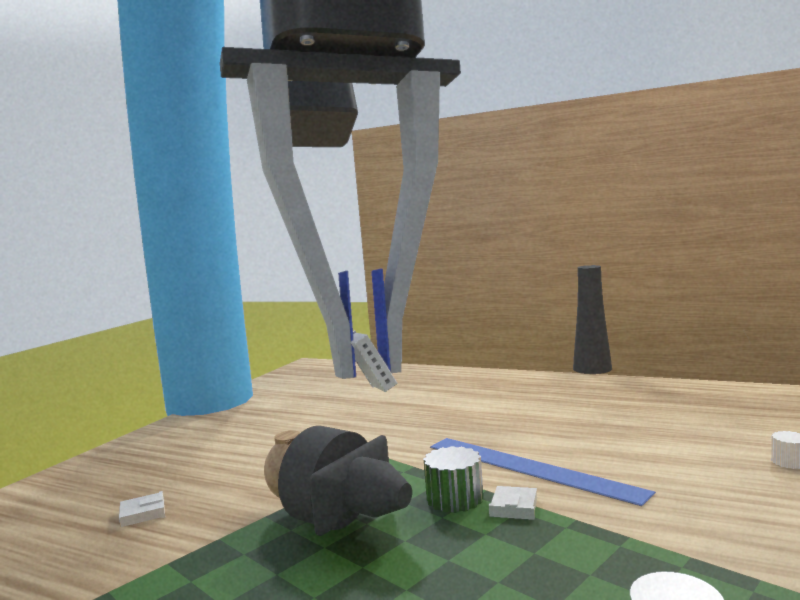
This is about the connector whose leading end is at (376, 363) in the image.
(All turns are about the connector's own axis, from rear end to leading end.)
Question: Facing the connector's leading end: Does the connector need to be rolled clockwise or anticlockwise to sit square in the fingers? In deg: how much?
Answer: 28 degrees clockwise

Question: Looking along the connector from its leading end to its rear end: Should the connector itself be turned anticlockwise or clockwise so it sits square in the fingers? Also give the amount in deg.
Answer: 28 degrees clockwise

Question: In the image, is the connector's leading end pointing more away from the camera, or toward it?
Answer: Toward
